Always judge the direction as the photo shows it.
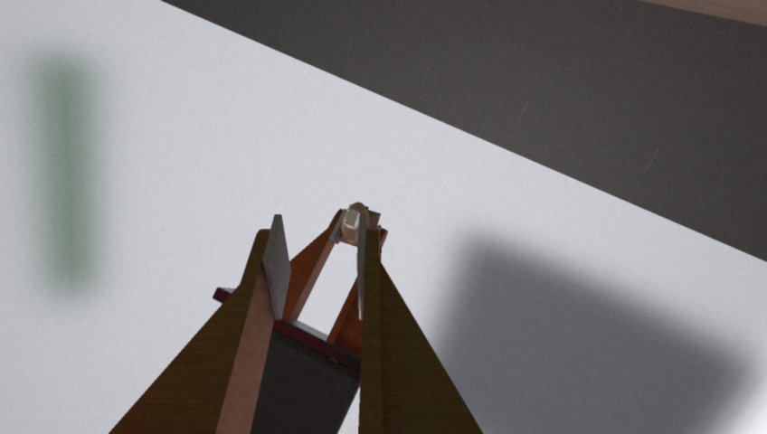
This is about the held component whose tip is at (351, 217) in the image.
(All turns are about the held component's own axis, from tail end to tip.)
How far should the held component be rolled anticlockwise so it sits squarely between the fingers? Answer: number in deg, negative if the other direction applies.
-8

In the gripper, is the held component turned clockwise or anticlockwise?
anticlockwise

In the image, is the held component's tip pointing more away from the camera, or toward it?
toward
